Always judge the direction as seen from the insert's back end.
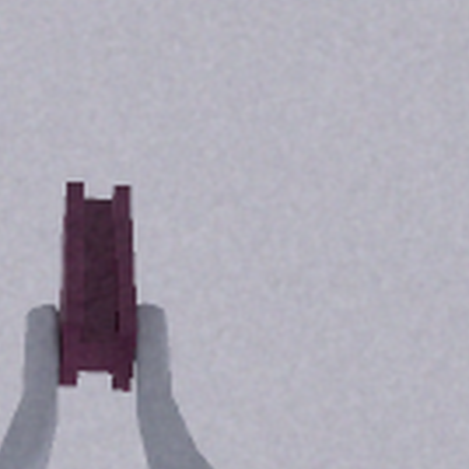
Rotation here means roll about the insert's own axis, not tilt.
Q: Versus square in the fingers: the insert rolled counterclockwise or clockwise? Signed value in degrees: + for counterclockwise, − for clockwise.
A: -6
